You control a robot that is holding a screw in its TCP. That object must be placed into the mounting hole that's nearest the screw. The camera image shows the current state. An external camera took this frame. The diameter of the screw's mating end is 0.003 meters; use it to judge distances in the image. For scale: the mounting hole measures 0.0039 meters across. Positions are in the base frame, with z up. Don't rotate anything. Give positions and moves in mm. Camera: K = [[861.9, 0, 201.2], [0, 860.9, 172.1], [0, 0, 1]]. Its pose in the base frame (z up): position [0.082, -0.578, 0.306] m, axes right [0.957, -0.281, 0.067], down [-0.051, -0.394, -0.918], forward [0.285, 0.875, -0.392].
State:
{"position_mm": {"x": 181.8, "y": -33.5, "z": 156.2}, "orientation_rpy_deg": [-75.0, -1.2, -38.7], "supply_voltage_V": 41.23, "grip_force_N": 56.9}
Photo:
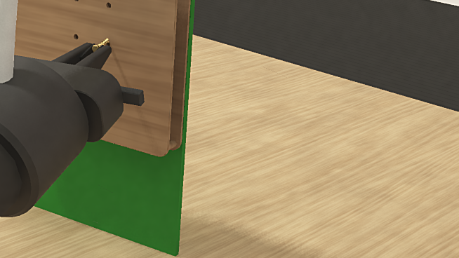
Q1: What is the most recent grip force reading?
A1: 56.9 N
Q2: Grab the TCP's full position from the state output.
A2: {"x": 181.8, "y": -33.5, "z": 156.2}
